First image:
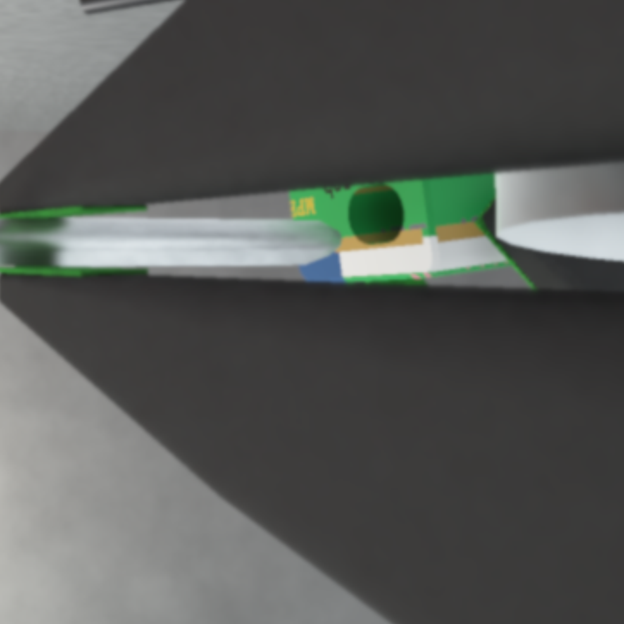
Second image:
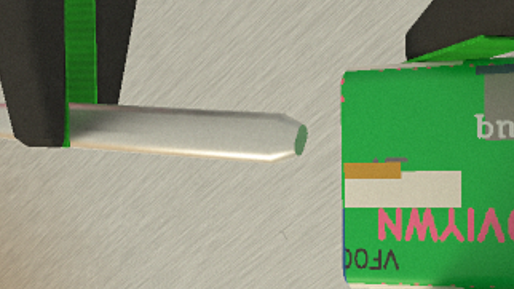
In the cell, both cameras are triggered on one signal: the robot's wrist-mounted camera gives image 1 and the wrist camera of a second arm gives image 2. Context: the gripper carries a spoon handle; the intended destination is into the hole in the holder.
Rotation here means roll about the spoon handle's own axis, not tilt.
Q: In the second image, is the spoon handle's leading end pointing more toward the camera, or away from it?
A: Toward

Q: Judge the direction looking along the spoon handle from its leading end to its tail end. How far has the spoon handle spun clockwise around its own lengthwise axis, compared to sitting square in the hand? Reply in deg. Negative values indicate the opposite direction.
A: 28.0
